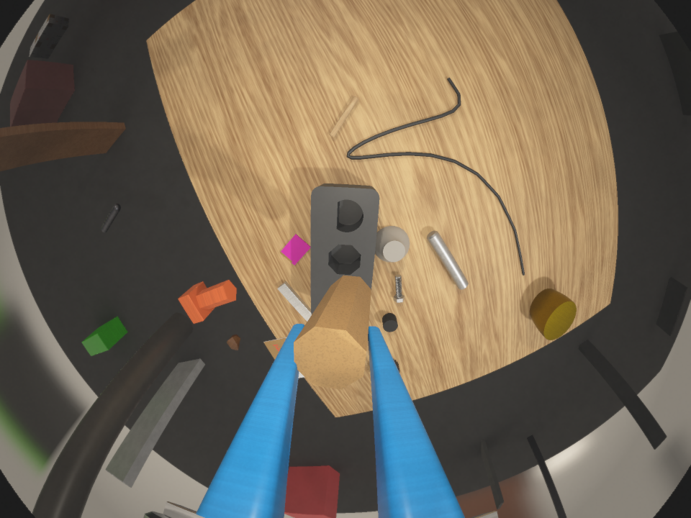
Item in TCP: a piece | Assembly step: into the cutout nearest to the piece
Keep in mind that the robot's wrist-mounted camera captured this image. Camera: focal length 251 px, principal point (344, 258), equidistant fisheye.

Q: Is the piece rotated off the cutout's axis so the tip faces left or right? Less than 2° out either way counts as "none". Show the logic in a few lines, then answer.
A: Tip at (350, 295)
50 mm back along its center line: (341, 323)
If it were straight, that would be at (347, 338)
The difference has a component of 8.0 px left
At about 1.81 px/mm, that's 8.0 / 1.81 = 4.4 mm
Its rear end leans asin(4.4 / 50) = 5° that way, so its tip points right
So: right
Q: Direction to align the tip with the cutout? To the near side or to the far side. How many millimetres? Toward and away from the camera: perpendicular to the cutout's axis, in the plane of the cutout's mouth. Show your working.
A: Tip at (350, 295), cutout at (344, 260)
Gap along the axis ≈ 74.7 mm
Pushed straight in, it lands at (352, 259)
Its miss has a component of 1.9 px to the near side
Scale that way ≈ 0.93 px/mm
Offset = 1.9 / 0.93 = 2.0 mm
So: 2.0 mm to the far side
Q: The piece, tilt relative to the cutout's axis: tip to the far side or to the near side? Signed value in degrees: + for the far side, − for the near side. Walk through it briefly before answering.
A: If it were straight, the piece would be seen about 29° from end-on
It's seen about 19° from end-on
Its rear end leans 29 - 19 = 10° to the near side, so its tip points to the far side
So: 10
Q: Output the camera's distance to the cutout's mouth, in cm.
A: 25.3 cm
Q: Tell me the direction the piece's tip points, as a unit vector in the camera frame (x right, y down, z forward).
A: [0.12, -0.16, 0.98]
